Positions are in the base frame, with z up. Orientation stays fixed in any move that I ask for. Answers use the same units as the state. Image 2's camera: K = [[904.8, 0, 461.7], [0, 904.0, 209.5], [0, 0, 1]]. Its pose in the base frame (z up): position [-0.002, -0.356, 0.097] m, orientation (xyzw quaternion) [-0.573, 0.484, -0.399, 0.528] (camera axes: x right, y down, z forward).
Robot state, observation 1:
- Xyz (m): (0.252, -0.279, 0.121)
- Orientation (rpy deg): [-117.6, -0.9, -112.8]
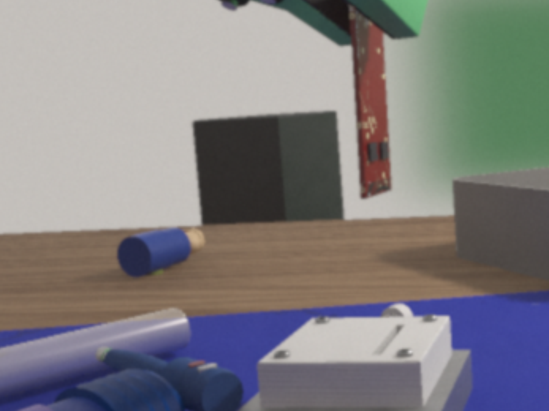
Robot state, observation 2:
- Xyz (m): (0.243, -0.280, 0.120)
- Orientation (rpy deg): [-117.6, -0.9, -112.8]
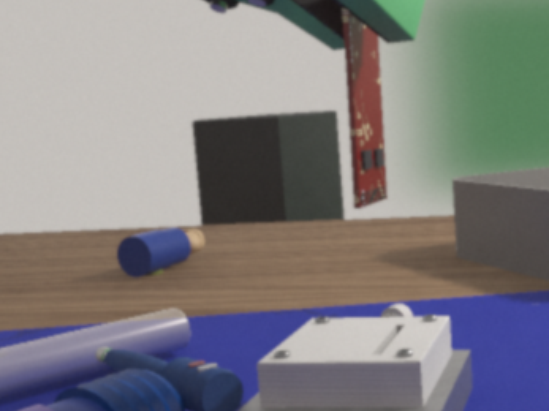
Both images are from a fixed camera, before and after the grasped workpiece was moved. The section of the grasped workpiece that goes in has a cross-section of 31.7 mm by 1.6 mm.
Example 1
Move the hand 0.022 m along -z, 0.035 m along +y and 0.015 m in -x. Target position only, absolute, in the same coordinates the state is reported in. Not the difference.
(0.228, -0.245, 0.098)
